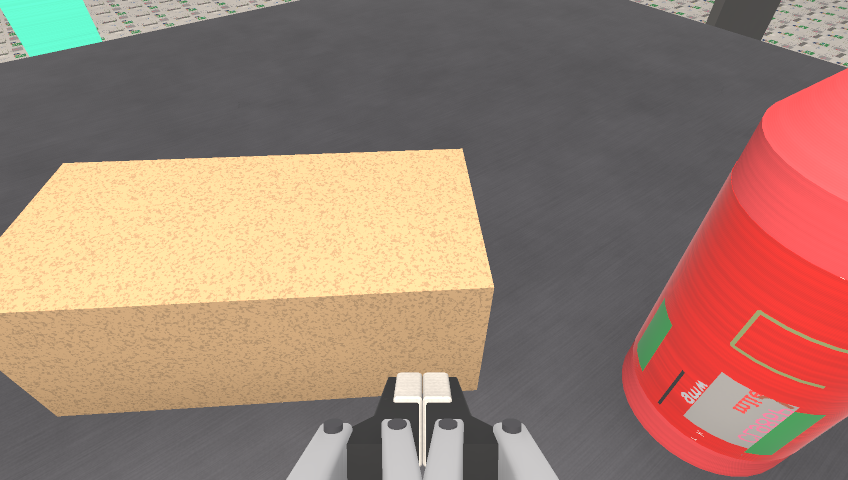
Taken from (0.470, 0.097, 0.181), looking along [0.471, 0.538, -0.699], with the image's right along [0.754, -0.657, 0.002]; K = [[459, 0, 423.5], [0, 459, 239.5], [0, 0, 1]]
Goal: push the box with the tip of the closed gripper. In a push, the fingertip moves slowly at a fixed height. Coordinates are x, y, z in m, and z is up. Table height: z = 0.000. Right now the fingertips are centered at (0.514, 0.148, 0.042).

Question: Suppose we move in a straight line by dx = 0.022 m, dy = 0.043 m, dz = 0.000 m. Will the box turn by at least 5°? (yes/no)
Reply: yes

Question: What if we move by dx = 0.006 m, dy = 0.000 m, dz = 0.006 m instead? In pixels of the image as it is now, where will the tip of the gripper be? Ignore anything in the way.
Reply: (436, 382)
